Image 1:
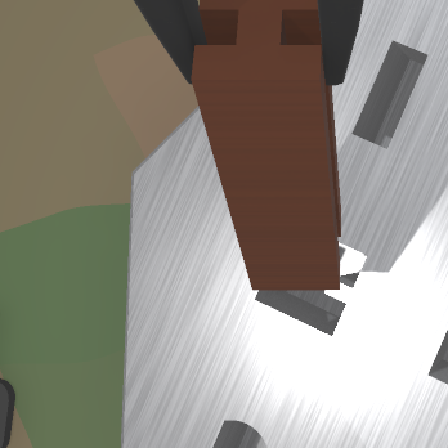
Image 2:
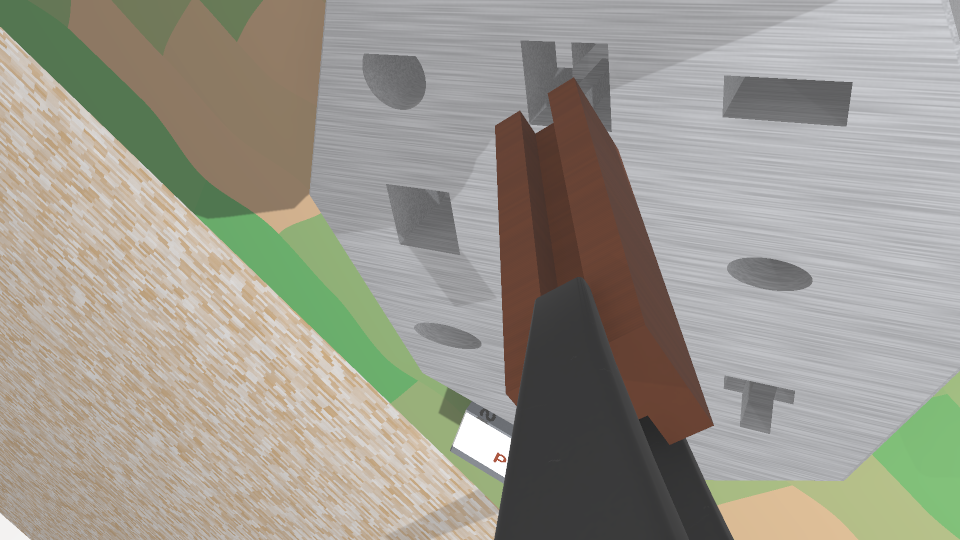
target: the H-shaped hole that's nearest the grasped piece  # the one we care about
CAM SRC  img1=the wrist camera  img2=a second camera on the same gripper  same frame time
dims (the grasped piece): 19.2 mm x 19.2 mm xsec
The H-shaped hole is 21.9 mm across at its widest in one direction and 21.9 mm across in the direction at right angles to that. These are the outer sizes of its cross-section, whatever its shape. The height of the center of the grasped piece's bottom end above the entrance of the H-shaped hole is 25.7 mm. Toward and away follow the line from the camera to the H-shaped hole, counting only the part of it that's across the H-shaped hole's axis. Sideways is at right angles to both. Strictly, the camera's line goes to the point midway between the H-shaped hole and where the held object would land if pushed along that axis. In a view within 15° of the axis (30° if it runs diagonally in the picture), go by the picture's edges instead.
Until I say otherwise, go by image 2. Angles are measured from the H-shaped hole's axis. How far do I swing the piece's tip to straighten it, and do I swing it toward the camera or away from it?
20°, toward the camera
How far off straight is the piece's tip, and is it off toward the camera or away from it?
20°, away from the camera
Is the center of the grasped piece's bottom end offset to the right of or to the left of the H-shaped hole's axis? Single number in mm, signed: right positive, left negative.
6.2
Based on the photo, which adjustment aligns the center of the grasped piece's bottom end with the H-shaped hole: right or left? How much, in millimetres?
6.2 mm left
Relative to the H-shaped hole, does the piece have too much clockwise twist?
No.
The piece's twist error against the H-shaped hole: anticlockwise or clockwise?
The twist error is anticlockwise.
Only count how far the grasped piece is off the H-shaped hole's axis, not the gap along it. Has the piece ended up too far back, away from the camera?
No
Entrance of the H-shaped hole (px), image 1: [310, 277]
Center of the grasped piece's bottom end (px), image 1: [297, 250]
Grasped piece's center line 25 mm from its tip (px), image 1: [289, 199]
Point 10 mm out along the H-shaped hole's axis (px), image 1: [300, 279]
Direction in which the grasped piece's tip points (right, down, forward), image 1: [0.00, 0.50, 0.87]
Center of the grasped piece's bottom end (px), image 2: [557, 137]
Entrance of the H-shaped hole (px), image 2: [566, 86]
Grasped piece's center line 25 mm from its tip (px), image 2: [568, 192]
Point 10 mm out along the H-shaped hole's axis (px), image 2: [550, 103]
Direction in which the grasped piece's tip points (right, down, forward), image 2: [0.00, -0.55, 0.84]
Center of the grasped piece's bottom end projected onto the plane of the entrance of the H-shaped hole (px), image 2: [598, 89]
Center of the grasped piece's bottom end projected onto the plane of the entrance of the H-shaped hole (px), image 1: [324, 247]
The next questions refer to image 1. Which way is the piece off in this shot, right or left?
It's off to the right.
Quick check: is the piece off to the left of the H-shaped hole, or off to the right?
It's off to the right.
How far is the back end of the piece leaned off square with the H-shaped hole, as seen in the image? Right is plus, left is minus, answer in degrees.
9°
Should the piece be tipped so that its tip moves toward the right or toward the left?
Its tip should move toward the right.
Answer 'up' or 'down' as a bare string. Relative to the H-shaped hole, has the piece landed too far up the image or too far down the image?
up
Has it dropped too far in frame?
No
